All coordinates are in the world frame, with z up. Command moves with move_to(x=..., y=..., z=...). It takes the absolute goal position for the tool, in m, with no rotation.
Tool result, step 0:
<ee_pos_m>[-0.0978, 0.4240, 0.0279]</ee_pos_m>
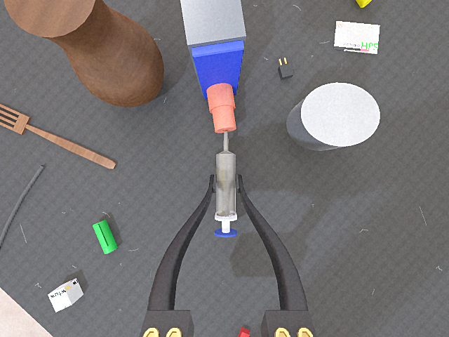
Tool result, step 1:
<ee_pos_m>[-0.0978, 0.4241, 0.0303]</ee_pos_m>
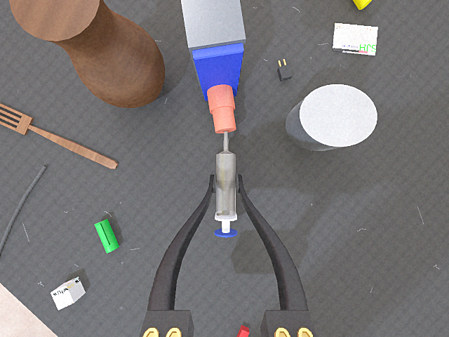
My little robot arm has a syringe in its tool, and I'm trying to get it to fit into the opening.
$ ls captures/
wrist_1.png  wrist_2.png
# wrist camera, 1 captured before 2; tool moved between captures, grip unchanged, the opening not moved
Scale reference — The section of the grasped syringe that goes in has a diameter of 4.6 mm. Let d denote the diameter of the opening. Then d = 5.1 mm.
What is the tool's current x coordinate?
-0.0978 m
